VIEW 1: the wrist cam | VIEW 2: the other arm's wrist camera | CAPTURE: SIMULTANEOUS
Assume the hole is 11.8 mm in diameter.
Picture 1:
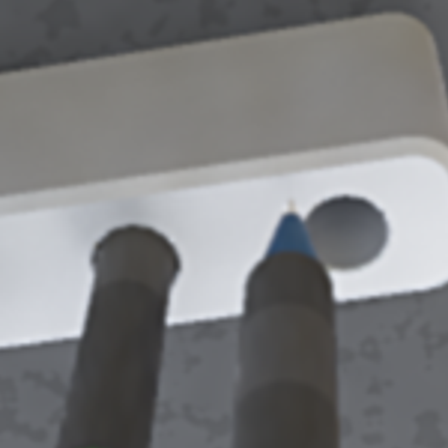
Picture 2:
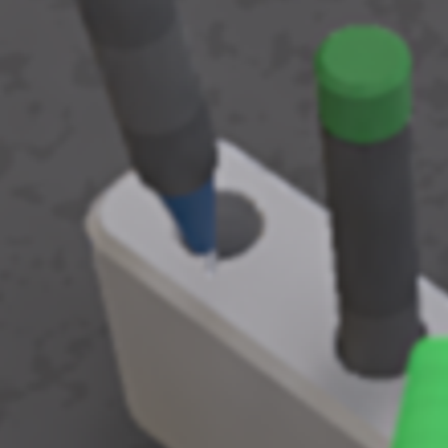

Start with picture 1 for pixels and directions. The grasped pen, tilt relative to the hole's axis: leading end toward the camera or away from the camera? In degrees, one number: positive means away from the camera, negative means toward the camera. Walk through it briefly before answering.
If it were straight, the grasped pen would be seen about 30° from end-on
It's seen about 24° from end-on
Its back end leans 30 - 24 = 6° toward the camera, so its leading end points away from the camera
=> 6

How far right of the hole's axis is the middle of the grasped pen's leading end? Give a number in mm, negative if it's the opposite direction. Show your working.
Leading end at (291, 202), hole at (345, 234)
Gap along the axis ≈ 2.0 mm
Pushed straight in, it lands at (291, 195)
Its miss has a component of 52.5 px left
Scale that way ≈ 7.54 px/mm
Offset = 52.5 / 7.54 = 7.0 mm
=> -7.0

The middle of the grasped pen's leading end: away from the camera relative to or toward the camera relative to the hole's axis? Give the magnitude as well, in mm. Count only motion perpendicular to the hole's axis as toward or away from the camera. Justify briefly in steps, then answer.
Picture 1: leading end at (291, 202), hole at (345, 234)
Picture 2: leading end at (212, 272), hole at (218, 224)
Let g be the gap along the axis, d the offset away from picture 1's camera, and s the offset to the right in picture 1
s ≈ -7.0 mm
In picture 1 it looks -4.6 mm out along the axis: 0.52 g + 0.85 d + 0.03 s = -4.6
In picture 2 it looks -1.8 mm across the axis (right is positive): 0.85 d - 0.52 s = -1.8
Solving: g = 2.0 mm, d = -6.4 mm
=> Toward, 6.4 mm

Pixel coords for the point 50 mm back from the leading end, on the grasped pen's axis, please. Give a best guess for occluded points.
(286, 413)

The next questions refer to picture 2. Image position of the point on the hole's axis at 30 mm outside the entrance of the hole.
(195, 71)

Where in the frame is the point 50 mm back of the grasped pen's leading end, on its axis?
(134, 26)

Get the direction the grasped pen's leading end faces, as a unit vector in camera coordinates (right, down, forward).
[0.05, 0.55, 0.83]

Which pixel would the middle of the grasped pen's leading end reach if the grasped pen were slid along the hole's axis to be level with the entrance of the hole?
(213, 282)

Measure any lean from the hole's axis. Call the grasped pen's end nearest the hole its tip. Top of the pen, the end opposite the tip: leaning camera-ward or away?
Camera-ward

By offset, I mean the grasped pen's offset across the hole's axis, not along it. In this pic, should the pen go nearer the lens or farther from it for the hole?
Farther

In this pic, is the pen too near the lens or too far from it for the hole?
Too near
